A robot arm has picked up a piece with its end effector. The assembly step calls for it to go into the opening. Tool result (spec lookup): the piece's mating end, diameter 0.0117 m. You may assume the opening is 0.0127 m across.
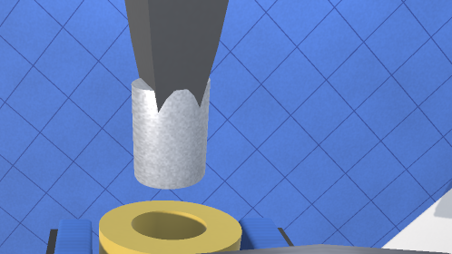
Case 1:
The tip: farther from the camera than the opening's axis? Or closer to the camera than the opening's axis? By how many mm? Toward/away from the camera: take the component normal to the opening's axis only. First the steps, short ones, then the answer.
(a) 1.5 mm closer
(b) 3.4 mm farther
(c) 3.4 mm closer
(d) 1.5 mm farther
Tip at [169, 175], opening at [168, 224]
Gap along the axis ≈ 7.6 mm
Pushed straight in, it lands at [166, 216]
Its miss has a component of 7.5 px farther from the camera
Scale that way ≈ 2.19 px/mm
Offset = 7.5 / 2.19 = 3.4 mm
Answer: b
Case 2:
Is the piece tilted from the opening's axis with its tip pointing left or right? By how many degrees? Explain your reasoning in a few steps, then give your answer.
Tip at [169, 175]
20 mm back along its center line: [170, 47]
If it were straight, that would be at [176, 45]
The difference has a component of 5.6 px left
At about 6.87 px/mm, that's 5.6 / 6.87 = 0.8 mm
Its back end leans asin(0.8 / 20) = 2° that way, so its tip points right
Answer: 2 degrees right
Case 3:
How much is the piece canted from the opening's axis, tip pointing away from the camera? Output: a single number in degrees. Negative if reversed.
7
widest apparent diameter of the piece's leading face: 67 px
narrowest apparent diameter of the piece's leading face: 26 px
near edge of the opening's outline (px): [167, 239]
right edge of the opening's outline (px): [207, 226]
